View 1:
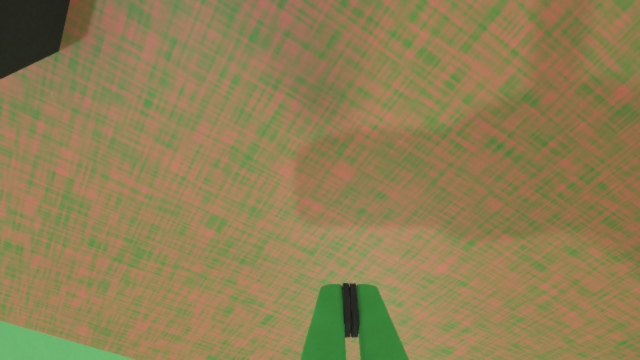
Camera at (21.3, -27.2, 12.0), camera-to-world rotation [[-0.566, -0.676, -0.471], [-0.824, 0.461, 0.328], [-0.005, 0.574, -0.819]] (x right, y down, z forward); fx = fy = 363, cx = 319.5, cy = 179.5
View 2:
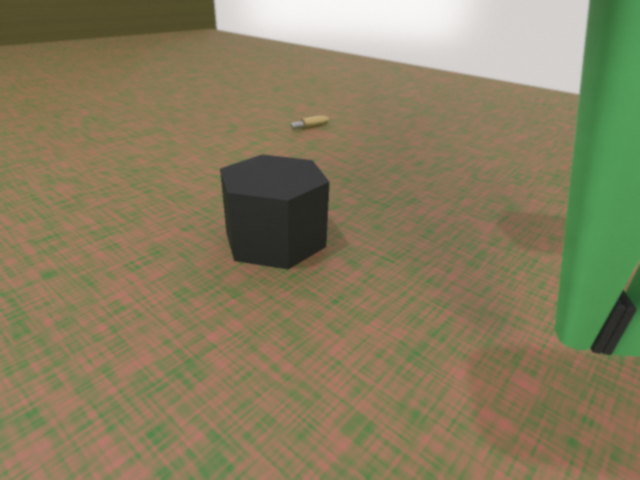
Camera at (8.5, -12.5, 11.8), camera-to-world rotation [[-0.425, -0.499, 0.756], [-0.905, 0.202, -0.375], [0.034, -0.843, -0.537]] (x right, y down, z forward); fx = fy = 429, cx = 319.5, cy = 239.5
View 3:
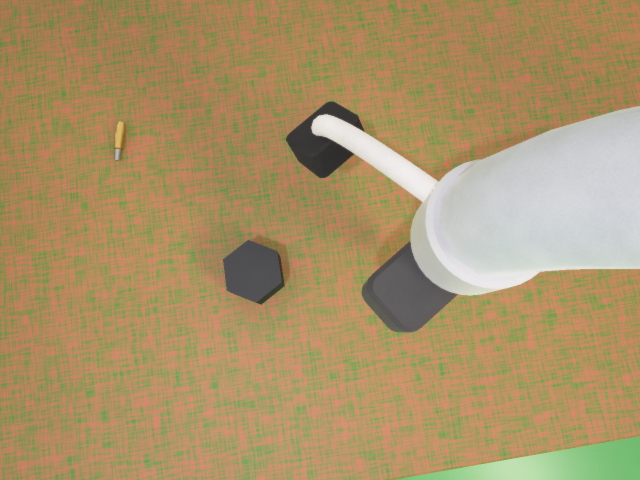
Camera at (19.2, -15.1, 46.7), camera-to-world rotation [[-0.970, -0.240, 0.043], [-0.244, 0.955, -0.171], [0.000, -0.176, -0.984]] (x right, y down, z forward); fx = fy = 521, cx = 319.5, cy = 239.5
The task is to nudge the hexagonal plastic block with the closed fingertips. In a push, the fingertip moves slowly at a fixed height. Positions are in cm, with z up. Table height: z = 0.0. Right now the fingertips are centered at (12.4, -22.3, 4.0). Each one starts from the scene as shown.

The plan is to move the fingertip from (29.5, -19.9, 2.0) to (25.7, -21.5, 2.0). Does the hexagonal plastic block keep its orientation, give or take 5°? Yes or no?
No

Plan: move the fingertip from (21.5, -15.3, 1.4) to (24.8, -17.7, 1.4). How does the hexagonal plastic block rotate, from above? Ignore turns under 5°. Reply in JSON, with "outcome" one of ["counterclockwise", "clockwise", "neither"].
{"outcome": "neither"}

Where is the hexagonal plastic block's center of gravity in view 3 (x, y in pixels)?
(254, 273)

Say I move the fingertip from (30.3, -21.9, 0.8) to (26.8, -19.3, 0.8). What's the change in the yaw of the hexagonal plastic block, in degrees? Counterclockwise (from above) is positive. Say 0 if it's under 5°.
0

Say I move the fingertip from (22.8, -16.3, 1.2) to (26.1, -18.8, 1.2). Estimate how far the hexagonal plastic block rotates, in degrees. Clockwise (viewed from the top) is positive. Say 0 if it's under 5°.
0

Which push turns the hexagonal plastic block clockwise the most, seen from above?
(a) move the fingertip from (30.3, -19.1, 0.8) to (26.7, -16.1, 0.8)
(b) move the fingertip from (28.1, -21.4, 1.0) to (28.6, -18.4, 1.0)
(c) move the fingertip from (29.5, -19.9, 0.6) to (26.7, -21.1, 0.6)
(c)

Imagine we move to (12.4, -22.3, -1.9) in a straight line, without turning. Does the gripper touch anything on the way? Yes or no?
Yes

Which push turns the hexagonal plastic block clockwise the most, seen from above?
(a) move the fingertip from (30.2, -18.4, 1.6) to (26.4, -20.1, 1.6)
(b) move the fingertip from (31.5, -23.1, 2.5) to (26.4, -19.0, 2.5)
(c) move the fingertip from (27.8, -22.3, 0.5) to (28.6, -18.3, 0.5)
(a)
